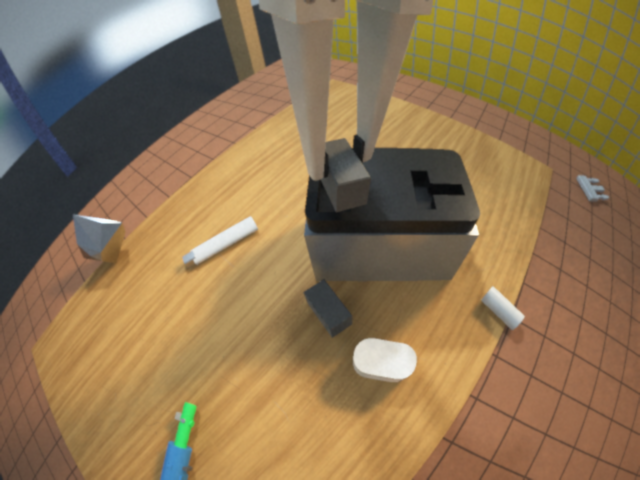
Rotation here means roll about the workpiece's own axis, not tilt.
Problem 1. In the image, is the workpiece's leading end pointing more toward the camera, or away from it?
Away

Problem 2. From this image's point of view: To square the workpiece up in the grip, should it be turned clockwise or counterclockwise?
Counterclockwise

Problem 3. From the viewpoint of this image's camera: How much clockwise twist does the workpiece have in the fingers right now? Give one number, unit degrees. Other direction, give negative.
+11

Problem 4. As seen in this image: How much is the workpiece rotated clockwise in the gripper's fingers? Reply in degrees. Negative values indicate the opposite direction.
+11
